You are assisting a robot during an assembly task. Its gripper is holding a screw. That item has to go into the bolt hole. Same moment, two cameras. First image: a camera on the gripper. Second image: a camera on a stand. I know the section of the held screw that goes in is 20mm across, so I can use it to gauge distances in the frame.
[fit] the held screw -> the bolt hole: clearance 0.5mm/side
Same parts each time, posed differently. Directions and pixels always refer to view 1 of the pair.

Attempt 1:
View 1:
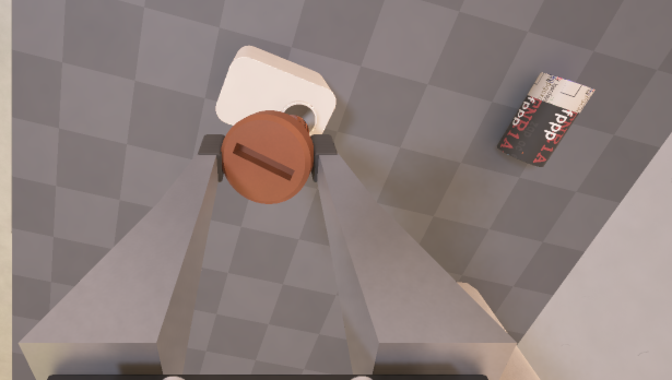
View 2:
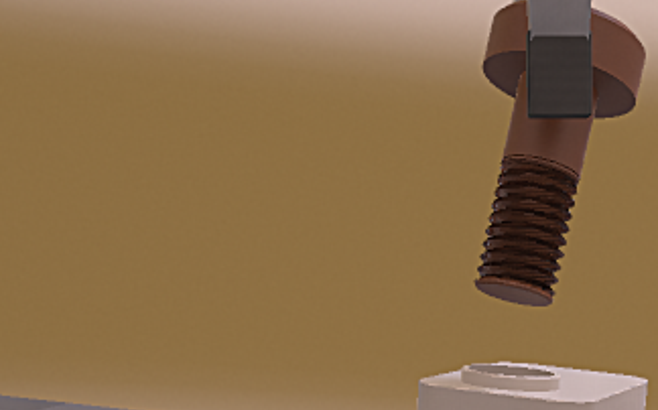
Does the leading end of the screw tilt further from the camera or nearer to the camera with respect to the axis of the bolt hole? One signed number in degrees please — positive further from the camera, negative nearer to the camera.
12

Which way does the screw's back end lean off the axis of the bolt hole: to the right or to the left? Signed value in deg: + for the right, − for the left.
-12
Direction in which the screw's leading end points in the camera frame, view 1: [0.24, -0.22, 0.95]

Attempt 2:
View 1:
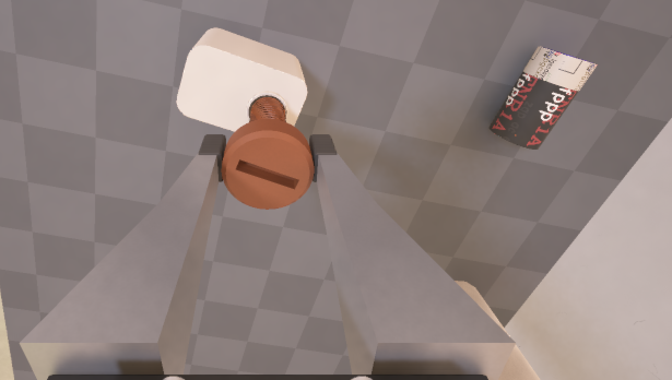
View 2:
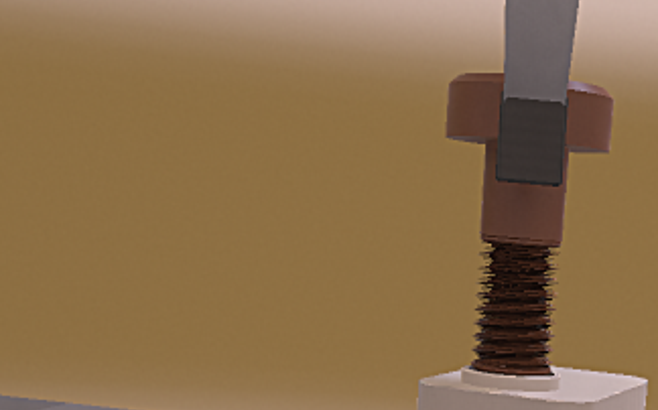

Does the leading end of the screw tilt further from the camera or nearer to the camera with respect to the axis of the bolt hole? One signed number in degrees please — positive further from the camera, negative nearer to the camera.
0

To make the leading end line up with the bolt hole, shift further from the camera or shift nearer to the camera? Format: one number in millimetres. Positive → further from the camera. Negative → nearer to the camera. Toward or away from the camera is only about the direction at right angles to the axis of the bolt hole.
0.0

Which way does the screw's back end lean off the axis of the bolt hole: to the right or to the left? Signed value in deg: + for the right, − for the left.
0
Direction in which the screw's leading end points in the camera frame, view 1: [0.00, -0.46, 0.89]

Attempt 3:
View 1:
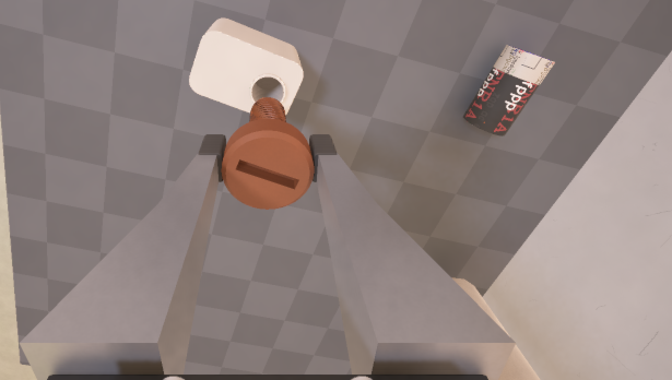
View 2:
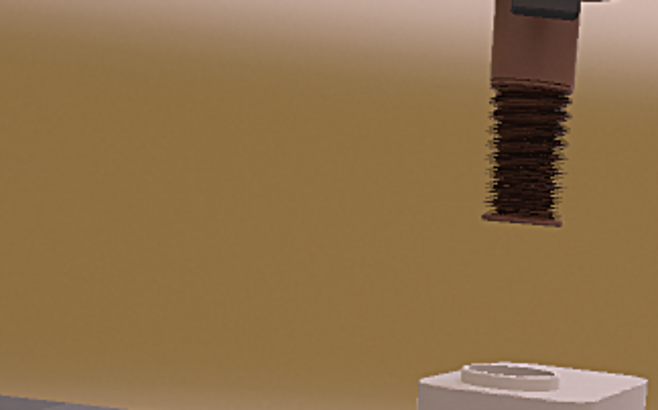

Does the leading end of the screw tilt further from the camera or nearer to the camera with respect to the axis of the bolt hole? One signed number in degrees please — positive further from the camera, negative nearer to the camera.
0

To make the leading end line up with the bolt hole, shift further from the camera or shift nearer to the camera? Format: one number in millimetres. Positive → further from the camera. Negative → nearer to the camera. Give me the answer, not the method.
0.0

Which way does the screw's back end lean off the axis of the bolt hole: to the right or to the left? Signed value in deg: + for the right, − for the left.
0
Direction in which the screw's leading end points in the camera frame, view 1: [0.00, -0.46, 0.89]

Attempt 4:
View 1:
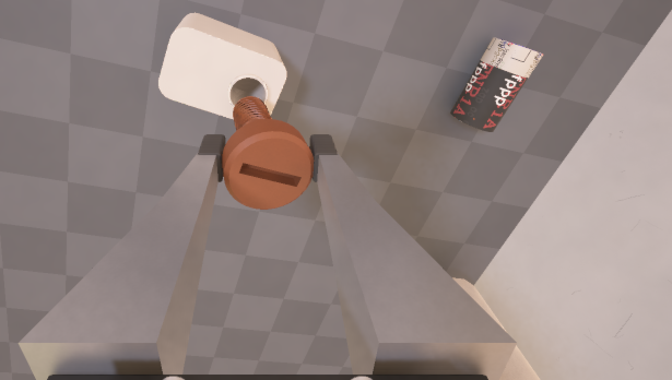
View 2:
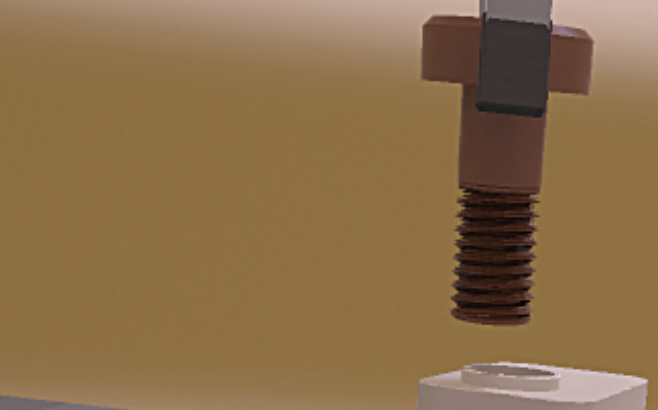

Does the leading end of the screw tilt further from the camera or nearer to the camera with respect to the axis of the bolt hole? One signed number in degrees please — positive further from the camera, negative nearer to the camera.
-1

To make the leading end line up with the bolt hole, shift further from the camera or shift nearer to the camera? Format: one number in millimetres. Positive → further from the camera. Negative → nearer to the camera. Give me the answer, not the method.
-5.7

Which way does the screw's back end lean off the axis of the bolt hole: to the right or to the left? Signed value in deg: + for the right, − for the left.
5
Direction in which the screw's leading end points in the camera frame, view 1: [-0.17, -0.47, 0.87]
